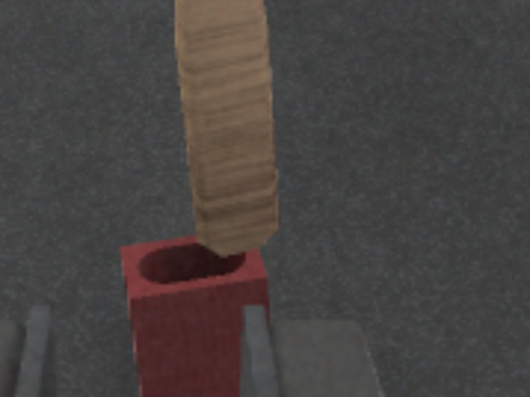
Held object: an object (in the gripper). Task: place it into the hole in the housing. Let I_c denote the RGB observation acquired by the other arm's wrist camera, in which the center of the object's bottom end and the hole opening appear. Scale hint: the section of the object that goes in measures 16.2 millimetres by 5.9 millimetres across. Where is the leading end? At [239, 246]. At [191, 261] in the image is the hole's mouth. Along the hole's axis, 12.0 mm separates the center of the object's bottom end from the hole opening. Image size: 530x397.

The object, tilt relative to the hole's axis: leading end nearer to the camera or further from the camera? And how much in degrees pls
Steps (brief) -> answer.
Leading end at [239, 246]
30 mm back along its center line: [228, 119]
If it were straight, that would be at [230, 113]
The difference has a component of 4.7 px nearer to the camera
At about 2.92 px/mm, that's 4.7 / 2.92 = 1.6 mm
Its back end leans asin(1.6 / 30) = 3° that way, so its leading end points further from the camera
Answer: Further, 3 degrees
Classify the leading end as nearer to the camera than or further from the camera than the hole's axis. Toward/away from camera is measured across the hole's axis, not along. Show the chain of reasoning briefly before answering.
Leading end at [239, 246], hole at [191, 261]
Gap along the axis ≈ 12.0 mm
Pushed straight in, it lands at [242, 294]
Its miss has a component of 37.4 px nearer to the camera
Scale that way ≈ 3.03 px/mm
Offset = 37.4 / 3.03 = 12.3 mm
Answer: Nearer
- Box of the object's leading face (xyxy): [215, 237, 263, 256]
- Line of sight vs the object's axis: 50 degrees
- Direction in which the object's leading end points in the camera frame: [0.11, 0.74, 0.67]
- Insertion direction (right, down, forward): [0.10, 0.77, 0.63]
